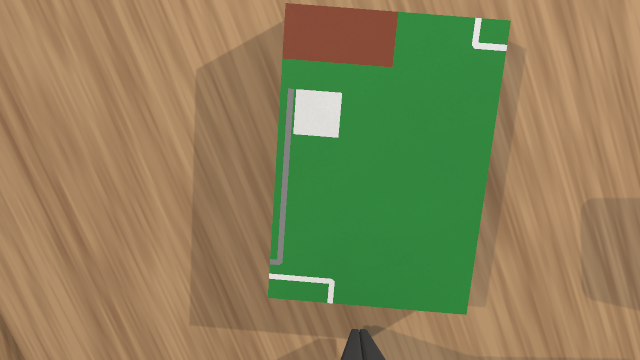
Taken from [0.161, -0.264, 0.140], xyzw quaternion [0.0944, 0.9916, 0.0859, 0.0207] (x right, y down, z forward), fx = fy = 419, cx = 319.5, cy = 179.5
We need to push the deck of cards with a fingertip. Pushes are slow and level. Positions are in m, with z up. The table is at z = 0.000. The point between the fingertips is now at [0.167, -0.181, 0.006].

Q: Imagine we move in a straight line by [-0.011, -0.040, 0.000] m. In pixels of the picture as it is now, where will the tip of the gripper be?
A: [371, 230]

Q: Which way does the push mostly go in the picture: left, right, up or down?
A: up

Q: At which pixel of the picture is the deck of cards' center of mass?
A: [378, 164]

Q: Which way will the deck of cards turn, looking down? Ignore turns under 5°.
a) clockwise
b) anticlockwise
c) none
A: c

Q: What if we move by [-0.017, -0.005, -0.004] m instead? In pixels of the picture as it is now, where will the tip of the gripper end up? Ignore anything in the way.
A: [404, 318]
